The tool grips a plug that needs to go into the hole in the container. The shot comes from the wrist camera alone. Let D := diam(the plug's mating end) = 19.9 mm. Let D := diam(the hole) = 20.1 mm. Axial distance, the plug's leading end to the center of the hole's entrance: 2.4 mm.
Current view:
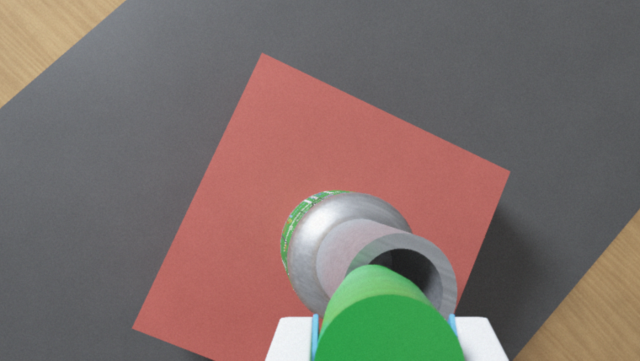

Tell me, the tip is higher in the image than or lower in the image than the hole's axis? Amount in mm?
Lower, 0.5 mm

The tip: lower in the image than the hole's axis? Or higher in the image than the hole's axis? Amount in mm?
Lower, 0.5 mm

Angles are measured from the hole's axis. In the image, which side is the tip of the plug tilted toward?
Right

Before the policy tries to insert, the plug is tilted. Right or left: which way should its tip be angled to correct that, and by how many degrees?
Left, 10 degrees
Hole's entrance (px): [400, 293]
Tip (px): [372, 299]
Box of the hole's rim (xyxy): [357, 248, 442, 338]
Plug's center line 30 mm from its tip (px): [382, 341]
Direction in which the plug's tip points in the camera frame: [0.00, 0.05, 1.00]
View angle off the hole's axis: 20°
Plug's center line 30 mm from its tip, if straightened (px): [414, 338]
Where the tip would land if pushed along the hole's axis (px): [369, 296]
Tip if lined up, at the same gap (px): [403, 295]
